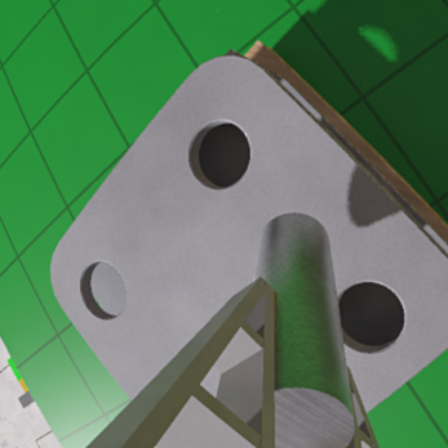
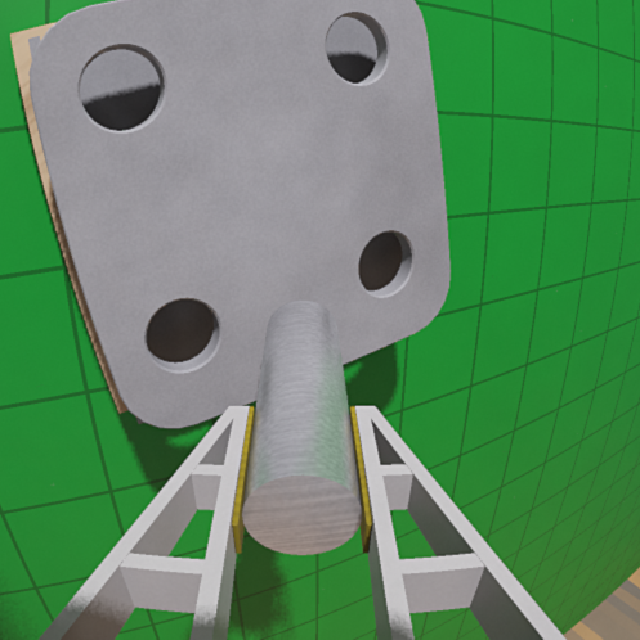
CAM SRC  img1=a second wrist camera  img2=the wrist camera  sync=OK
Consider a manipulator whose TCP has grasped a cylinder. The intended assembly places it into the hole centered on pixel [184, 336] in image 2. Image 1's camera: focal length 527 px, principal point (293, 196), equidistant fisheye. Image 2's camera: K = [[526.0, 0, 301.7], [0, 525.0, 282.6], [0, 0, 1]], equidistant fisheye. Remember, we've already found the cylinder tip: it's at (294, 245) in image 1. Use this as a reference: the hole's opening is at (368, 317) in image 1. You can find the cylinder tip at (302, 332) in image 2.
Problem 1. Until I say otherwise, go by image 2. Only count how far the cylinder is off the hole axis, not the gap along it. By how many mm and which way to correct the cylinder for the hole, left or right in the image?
28.3 mm left
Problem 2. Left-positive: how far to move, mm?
28.3 mm
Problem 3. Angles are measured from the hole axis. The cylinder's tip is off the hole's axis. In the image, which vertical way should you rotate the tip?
Down
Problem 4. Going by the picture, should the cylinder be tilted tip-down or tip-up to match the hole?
tip-down
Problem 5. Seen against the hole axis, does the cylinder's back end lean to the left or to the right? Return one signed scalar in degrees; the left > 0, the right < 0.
26.6
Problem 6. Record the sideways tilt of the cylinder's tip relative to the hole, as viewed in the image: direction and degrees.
Right, 26.6°
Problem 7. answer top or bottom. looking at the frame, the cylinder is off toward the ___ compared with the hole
top
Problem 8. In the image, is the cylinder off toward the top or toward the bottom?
Top
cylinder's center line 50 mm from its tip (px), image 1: (294, 366)
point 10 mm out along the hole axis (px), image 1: (361, 326)
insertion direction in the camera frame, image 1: [0.32, -0.02, 0.95]
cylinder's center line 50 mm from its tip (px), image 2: (302, 453)
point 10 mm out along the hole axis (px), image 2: (193, 350)
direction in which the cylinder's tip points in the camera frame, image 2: [0.00, -0.36, 0.93]
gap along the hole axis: 15.5 mm
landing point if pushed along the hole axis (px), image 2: (278, 314)
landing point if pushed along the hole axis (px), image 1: (310, 239)
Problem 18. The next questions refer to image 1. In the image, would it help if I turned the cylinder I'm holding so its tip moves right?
Yes
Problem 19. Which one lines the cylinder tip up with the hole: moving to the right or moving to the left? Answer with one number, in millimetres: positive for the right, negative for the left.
17.5
